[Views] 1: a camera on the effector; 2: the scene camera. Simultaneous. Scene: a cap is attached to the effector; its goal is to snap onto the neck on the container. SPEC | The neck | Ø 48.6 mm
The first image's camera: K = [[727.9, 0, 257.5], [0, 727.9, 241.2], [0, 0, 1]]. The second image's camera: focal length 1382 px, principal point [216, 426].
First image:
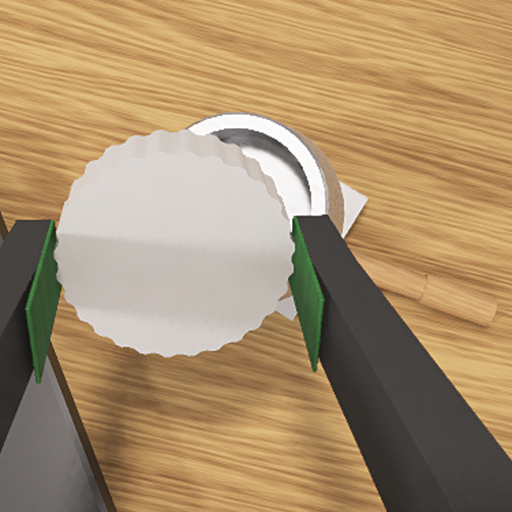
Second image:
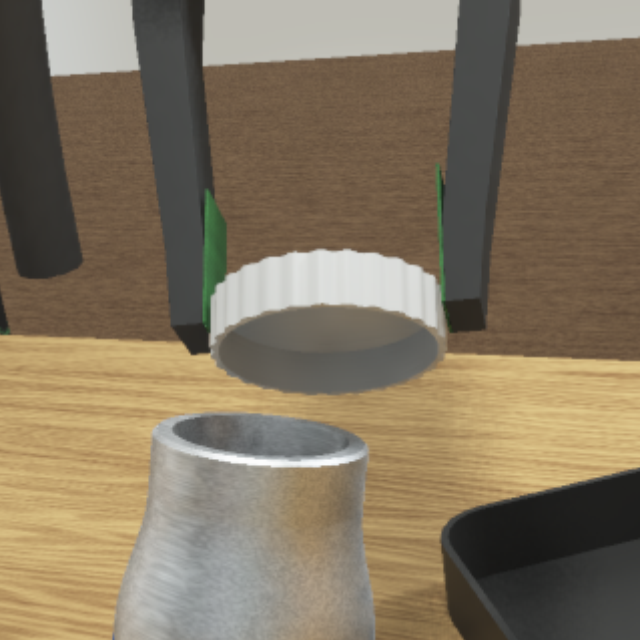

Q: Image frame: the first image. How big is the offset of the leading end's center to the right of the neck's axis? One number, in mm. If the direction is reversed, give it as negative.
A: -12.0
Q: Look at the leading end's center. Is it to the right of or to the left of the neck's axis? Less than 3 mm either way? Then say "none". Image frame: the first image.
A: left
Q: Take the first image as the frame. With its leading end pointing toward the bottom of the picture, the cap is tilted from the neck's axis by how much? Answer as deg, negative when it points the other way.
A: -30
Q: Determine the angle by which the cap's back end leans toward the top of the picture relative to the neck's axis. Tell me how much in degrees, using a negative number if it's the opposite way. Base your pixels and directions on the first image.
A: -30
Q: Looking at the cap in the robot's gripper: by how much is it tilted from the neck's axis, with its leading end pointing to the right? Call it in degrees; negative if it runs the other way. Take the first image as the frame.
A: -10
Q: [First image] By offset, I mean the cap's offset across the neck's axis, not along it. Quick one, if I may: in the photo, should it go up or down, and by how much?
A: Up, 8.6 mm
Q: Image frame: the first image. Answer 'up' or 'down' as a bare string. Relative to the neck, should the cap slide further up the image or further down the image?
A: up
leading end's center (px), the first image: [176, 235]
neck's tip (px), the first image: [235, 203]
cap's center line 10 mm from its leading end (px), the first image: [176, 256]
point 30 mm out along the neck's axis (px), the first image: [220, 195]
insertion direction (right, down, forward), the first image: [0.08, 0.01, 1.00]
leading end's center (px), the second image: [327, 353]
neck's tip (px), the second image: [260, 434]
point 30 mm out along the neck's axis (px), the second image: [271, 301]
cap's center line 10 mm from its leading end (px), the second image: [327, 312]
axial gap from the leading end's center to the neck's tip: 18.7 mm
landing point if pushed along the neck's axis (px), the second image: [320, 434]
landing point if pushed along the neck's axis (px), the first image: [189, 236]
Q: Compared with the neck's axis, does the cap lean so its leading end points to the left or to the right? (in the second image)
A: right
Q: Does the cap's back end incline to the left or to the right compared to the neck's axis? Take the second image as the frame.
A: left
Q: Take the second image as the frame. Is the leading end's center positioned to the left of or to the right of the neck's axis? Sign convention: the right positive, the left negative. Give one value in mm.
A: 13.4
